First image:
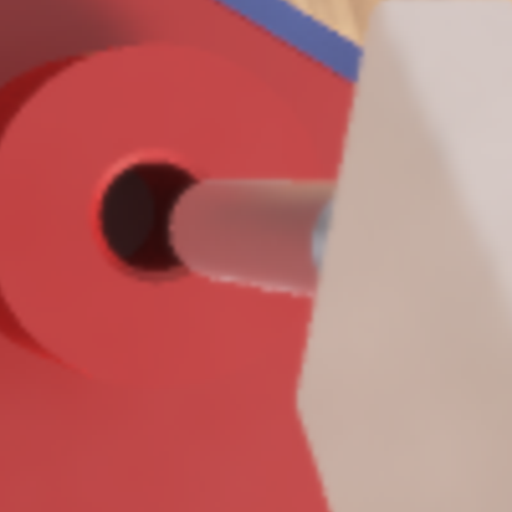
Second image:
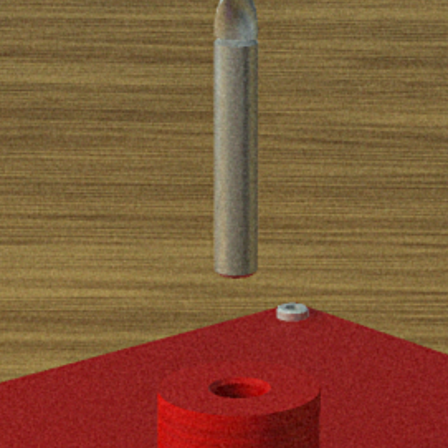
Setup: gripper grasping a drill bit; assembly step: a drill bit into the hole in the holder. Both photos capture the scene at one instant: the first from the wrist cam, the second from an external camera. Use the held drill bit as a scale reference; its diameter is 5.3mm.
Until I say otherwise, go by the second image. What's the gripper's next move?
It's lined up and straight, so push it straight in.
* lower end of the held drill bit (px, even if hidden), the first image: [218, 228]
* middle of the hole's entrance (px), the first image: [156, 216]
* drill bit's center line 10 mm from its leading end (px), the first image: [265, 233]
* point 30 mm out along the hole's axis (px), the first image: [290, 228]
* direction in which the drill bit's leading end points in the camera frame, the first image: [0.00, 0.02, 1.00]
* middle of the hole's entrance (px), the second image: [239, 387]
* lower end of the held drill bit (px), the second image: [236, 273]
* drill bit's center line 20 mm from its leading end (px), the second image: [236, 113]
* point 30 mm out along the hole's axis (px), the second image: [239, 150]
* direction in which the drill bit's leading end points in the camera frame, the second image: [-0.02, 0.97, 0.24]
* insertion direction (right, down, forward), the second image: [-0.03, 0.97, 0.24]
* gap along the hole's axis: 14.7 mm
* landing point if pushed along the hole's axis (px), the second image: [236, 387]
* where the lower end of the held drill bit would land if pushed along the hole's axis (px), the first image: [159, 222]
